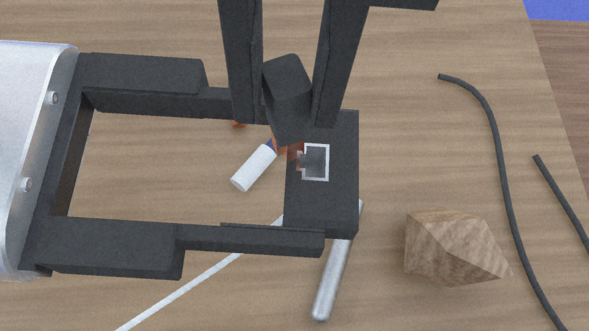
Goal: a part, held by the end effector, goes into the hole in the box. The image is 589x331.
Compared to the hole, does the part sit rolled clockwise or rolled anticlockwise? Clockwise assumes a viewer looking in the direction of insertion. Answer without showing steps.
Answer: anticlockwise
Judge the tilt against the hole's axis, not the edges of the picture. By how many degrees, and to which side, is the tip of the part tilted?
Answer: 3° to the right
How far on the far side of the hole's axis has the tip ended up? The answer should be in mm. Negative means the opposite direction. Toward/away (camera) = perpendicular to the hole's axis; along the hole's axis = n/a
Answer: 4
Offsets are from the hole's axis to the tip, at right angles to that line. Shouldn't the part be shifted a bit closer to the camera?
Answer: Yes
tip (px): [289, 145]
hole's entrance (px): [315, 161]
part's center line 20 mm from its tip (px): [288, 118]
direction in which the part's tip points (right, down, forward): [0.02, 0.39, 0.92]
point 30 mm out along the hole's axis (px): [323, 122]
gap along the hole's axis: 3 mm
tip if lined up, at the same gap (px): [316, 158]
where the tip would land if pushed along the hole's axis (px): [289, 149]
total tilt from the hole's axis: 3°
